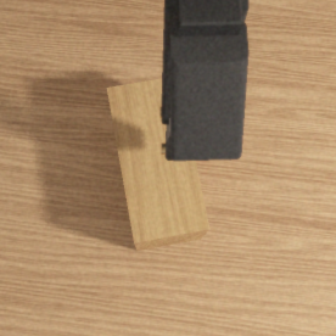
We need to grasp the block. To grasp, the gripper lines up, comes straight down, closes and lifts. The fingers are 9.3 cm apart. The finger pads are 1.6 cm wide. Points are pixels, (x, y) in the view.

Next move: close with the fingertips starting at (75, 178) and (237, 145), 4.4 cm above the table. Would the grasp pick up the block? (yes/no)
yes
